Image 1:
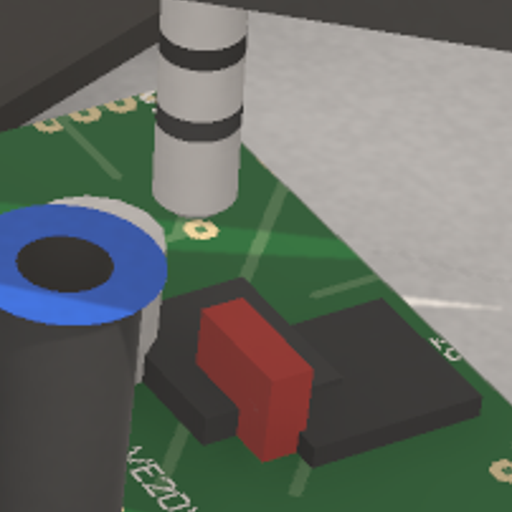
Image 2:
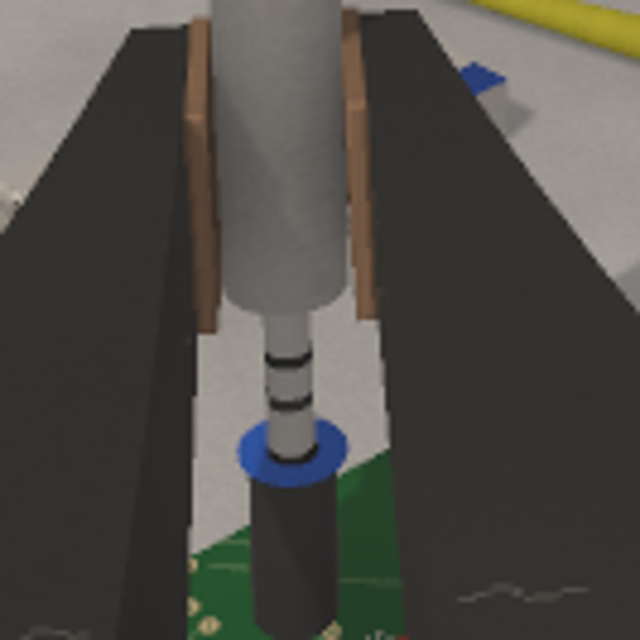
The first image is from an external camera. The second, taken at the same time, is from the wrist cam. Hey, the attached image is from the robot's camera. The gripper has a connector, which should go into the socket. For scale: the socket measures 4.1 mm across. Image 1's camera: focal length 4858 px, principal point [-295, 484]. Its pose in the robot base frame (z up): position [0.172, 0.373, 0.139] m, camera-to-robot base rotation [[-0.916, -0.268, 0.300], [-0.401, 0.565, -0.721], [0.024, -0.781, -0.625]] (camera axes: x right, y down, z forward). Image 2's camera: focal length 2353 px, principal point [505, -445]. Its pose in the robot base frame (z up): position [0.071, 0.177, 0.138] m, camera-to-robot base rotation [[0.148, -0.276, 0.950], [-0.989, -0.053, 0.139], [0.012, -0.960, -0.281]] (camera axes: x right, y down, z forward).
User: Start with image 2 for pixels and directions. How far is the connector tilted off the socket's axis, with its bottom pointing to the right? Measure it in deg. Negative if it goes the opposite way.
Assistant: 1

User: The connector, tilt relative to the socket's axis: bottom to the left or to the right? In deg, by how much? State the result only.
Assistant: 1° right

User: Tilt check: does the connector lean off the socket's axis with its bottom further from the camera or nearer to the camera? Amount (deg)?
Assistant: 2° nearer

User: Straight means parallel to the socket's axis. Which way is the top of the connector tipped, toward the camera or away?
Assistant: away

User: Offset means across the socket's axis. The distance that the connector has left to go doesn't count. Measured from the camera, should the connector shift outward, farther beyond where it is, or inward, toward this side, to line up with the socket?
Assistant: Outward

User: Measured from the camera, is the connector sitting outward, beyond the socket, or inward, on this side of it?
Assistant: Inward
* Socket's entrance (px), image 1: [64, 264]
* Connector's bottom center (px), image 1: [194, 201]
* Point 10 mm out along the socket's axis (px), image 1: [82, 66]
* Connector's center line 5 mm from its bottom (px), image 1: [199, 101]
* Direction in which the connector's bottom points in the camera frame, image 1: [0.02, 0.77, 0.63]
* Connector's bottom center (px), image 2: [291, 447]
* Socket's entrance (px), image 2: [292, 449]
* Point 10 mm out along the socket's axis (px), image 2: [291, 338]
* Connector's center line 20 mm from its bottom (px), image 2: [282, 207]
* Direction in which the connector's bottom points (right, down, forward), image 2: [0.01, 0.97, 0.24]
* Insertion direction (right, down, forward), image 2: [-0.01, 0.96, 0.28]
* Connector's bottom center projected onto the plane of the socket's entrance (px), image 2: [292, 493]
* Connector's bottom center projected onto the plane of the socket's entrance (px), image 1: [185, 279]

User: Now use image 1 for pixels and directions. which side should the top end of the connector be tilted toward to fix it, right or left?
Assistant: right

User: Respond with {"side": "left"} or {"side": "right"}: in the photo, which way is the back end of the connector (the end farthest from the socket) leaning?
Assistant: {"side": "left"}
